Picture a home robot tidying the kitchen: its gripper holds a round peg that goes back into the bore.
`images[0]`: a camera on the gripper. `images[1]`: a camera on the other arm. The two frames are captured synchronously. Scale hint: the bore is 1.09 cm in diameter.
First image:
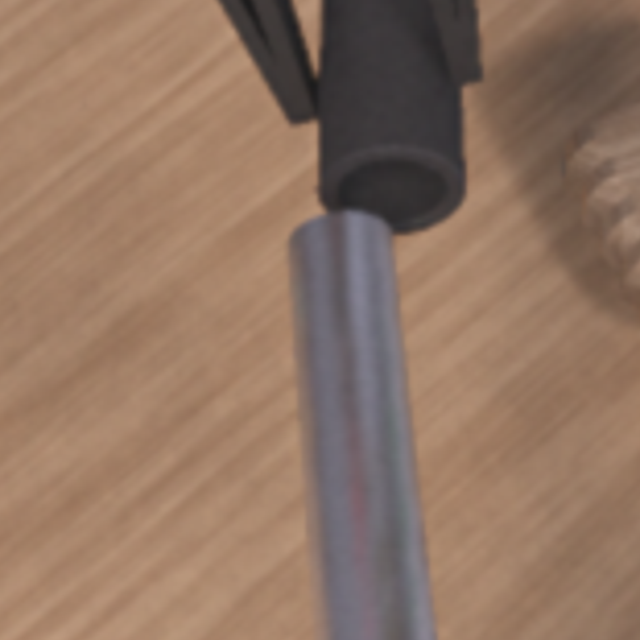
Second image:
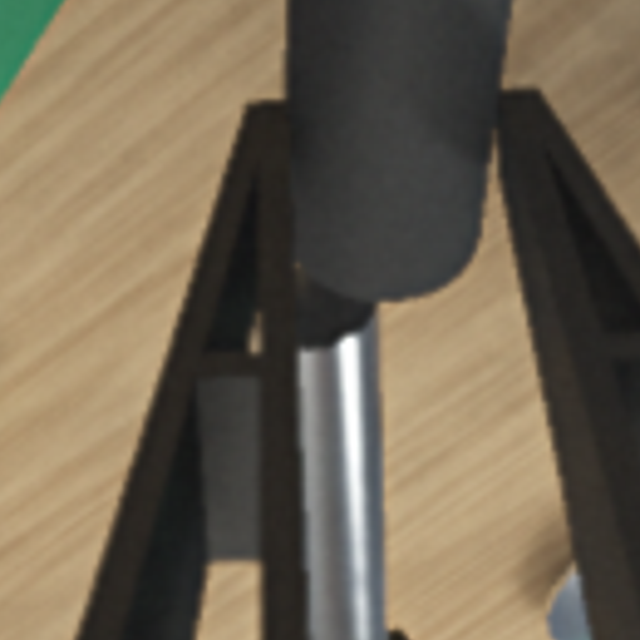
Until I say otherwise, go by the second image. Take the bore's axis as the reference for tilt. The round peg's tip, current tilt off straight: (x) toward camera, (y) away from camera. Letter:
x

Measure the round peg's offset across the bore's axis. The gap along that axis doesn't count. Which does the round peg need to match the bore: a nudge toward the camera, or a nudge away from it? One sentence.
It needs a nudge away from the camera.

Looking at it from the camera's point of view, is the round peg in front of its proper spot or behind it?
front

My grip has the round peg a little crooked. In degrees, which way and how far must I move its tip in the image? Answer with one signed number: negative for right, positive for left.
-4°

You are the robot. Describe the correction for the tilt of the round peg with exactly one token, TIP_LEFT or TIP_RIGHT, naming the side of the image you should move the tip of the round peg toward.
TIP_RIGHT

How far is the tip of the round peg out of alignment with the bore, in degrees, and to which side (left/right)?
4 degrees, left

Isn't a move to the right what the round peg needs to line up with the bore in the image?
Yes
